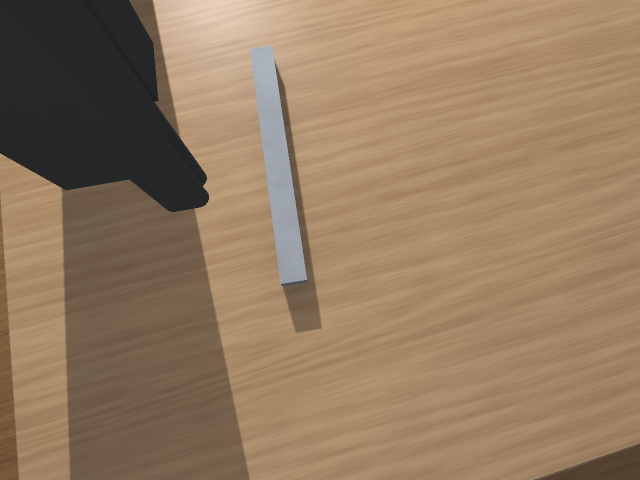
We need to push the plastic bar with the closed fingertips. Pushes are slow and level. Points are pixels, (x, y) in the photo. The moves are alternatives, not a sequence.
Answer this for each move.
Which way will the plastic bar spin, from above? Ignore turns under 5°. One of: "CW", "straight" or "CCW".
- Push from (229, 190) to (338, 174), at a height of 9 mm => CCW
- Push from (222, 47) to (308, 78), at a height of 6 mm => CW
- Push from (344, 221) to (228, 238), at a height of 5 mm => CW
